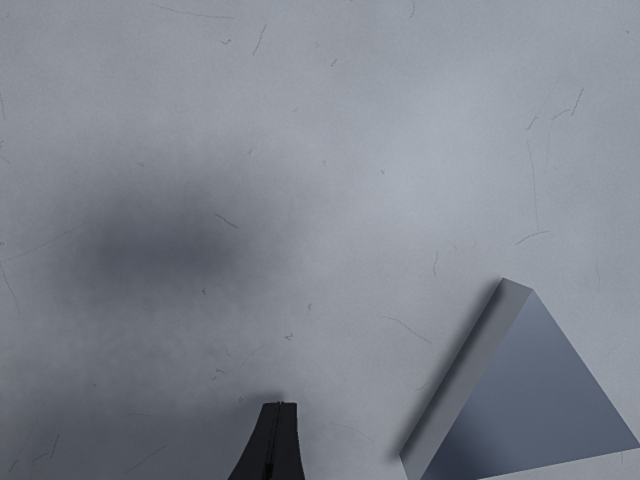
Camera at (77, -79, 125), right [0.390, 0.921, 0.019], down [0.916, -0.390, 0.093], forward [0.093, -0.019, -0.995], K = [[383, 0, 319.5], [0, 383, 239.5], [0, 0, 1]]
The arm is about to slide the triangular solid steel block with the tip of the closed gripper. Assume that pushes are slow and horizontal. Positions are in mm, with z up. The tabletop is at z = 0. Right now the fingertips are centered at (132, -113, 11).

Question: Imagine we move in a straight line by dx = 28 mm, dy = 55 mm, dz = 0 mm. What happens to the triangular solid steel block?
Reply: It slides, and turns counterclockwise by about 20° (seen from above).

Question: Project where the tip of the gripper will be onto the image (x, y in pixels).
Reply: (474, 419)
